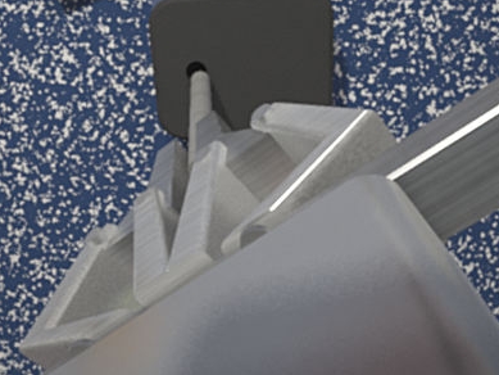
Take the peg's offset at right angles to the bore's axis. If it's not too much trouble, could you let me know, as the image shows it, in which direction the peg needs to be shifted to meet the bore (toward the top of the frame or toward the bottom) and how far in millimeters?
Toward the top of the frame, 2.5 mm
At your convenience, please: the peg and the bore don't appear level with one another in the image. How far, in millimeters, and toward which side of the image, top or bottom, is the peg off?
Toward the bottom, 2.5 mm
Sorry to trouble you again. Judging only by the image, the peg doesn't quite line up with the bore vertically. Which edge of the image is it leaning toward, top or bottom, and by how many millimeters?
Bottom, 2.5 mm
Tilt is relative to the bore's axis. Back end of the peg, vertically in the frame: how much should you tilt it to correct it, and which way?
6°, up
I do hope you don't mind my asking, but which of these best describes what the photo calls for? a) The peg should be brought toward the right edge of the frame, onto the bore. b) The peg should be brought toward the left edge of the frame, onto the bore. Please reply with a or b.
b
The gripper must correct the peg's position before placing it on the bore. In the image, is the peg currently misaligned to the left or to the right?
To the right
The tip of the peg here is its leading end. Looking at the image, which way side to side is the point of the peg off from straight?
Left
